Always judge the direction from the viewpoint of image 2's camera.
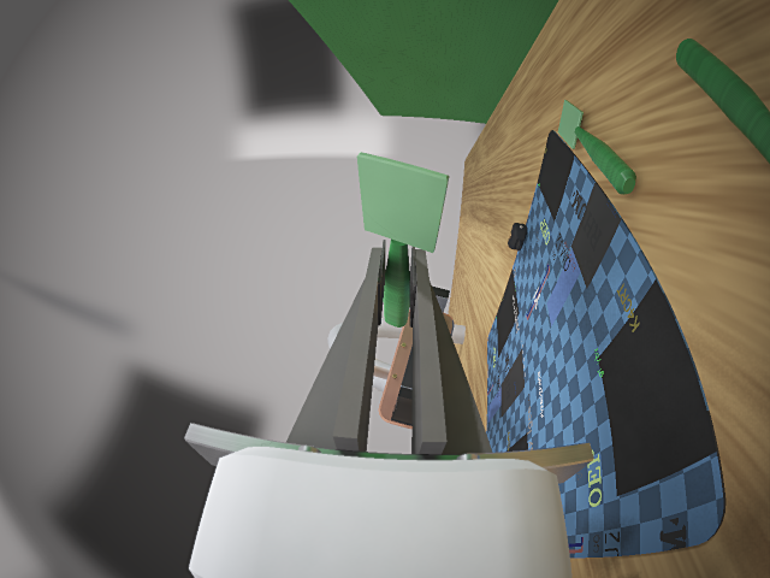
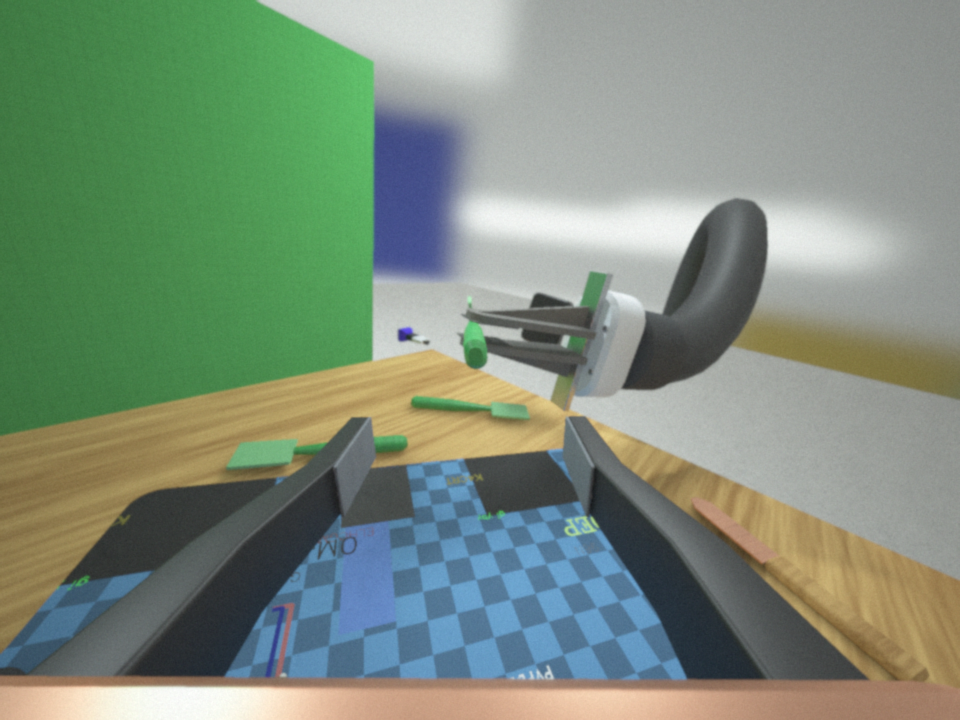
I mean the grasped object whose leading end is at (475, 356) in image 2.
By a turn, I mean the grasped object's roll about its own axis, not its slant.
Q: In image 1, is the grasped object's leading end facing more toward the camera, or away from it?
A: away
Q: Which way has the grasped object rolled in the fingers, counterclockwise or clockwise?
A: counterclockwise
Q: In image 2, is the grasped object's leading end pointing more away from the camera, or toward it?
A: toward
